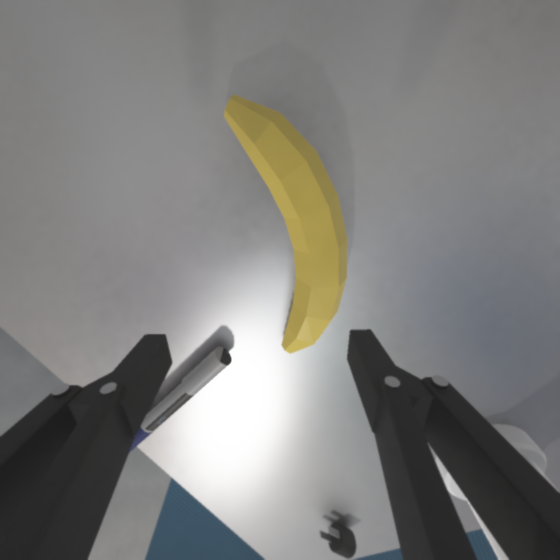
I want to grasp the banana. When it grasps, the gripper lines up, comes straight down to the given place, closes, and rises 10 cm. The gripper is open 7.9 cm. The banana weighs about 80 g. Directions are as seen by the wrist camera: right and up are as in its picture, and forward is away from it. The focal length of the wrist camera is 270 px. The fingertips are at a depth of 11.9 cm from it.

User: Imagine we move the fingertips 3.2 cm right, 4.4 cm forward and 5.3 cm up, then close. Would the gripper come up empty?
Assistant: No.
